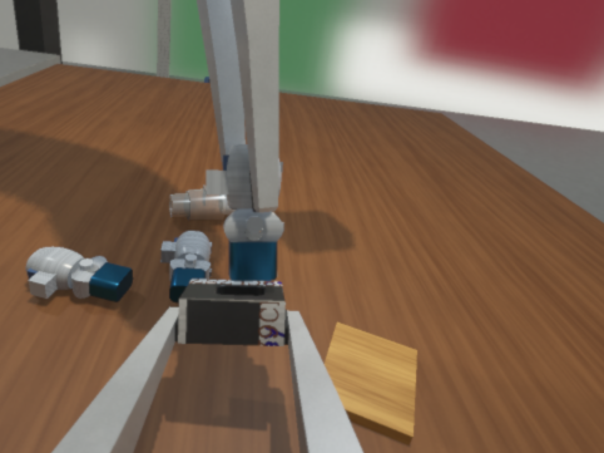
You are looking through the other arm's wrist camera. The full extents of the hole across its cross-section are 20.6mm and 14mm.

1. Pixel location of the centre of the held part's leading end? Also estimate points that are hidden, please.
(252, 277)
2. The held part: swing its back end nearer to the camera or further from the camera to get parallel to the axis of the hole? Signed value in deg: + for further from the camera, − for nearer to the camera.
-2
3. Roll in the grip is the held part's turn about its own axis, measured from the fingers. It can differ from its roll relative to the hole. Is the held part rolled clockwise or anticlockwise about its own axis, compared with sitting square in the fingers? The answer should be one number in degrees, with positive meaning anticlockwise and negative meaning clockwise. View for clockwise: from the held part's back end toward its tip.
-17
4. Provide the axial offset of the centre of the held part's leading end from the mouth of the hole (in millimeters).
5.3 mm
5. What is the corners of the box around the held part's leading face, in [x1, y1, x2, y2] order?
[230, 274, 276, 281]
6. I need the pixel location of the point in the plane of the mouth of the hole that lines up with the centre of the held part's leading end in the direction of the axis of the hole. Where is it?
(252, 290)
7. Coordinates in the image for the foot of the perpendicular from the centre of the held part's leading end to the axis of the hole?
(241, 277)
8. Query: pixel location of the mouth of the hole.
(240, 290)
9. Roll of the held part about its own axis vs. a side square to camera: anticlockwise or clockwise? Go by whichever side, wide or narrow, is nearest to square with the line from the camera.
anticlockwise
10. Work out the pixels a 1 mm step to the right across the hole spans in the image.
2.4
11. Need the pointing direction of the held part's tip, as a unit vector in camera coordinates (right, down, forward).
[0.00, 1.00, 0.03]
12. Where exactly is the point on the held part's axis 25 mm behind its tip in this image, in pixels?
(252, 218)
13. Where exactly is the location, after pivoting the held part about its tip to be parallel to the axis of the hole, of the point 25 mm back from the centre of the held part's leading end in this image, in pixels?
(254, 219)
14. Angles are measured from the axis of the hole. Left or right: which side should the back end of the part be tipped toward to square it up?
Right
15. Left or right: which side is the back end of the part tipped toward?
Left
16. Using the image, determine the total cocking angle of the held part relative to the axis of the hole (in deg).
3 degrees
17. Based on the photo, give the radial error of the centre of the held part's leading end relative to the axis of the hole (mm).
5.0 mm
